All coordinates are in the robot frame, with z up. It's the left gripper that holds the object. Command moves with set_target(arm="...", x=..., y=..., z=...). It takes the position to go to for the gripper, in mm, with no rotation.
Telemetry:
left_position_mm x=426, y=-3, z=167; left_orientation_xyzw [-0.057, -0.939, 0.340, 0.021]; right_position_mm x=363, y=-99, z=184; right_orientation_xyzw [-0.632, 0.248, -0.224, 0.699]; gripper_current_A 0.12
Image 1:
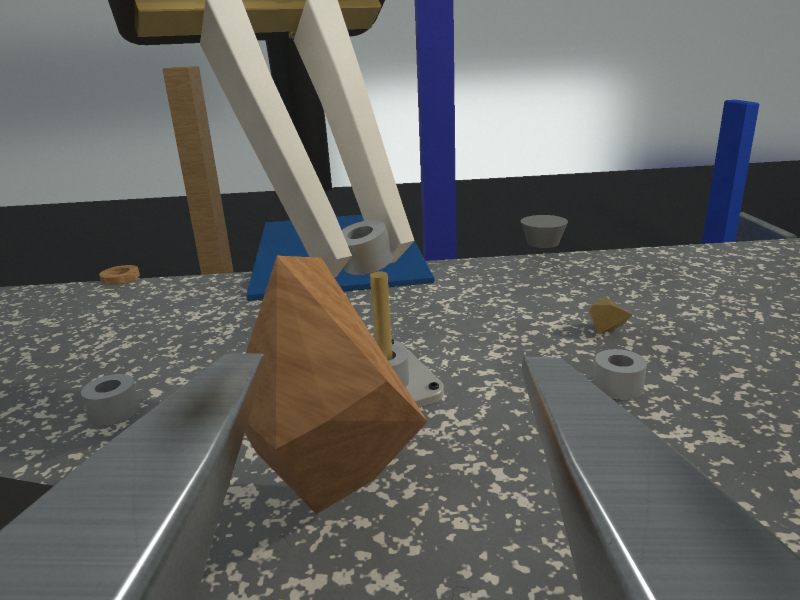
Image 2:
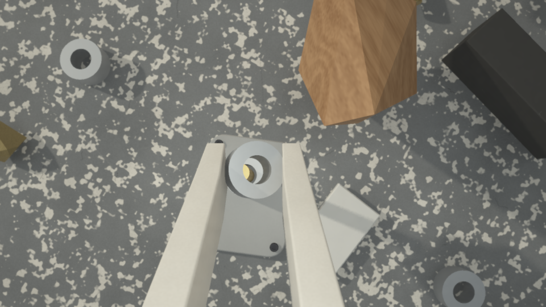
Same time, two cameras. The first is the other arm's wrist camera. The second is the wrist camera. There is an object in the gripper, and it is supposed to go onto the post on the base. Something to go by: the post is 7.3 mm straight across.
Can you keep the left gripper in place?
set_target(arm="left", x=426, y=-3, z=167)
